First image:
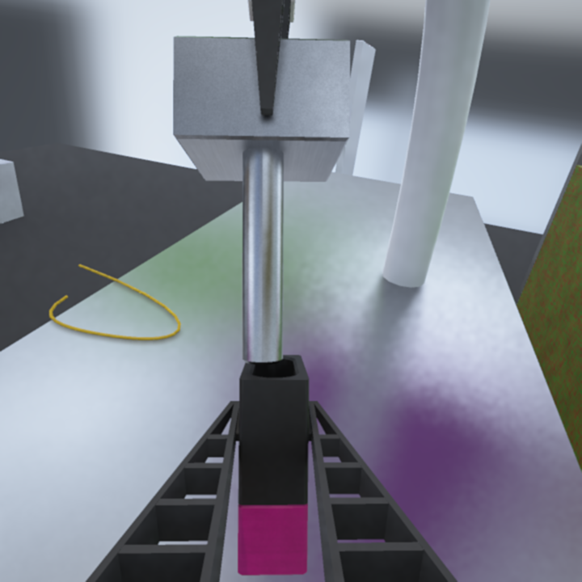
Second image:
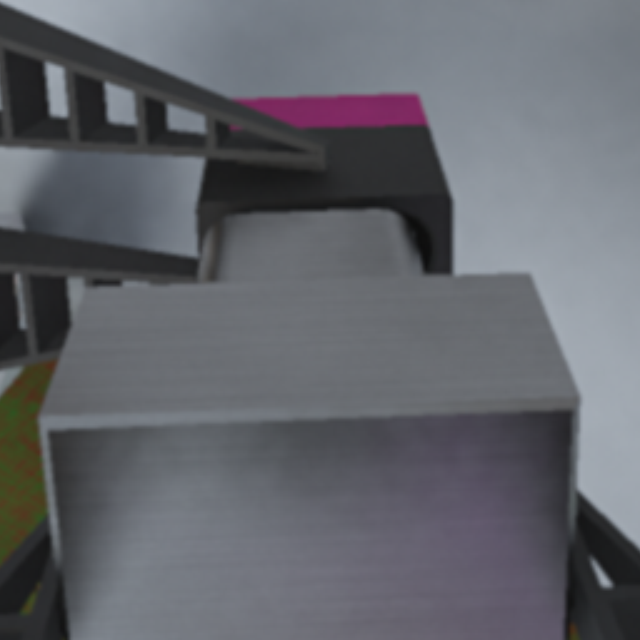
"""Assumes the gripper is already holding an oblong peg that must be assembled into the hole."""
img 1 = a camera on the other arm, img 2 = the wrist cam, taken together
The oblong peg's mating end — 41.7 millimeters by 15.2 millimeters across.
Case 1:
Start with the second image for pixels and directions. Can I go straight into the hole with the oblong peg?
Not yet. Move the oblong peg 3.1 mm right and 4.6 mm farther from the camera. Then push it straight in.
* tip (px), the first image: (263, 355)
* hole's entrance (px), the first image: (274, 365)
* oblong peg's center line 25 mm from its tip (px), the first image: (263, 293)
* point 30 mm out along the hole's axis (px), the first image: (275, 292)
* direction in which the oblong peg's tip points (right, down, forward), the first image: [0.00, 1.00, 0.01]
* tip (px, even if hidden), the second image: (310, 245)
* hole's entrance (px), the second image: (326, 255)
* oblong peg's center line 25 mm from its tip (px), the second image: (311, 301)
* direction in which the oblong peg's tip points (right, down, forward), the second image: [-0.04, -0.32, 0.95]
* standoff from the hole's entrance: 4.9 mm
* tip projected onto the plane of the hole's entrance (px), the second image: (309, 235)
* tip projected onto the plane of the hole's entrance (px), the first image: (263, 367)
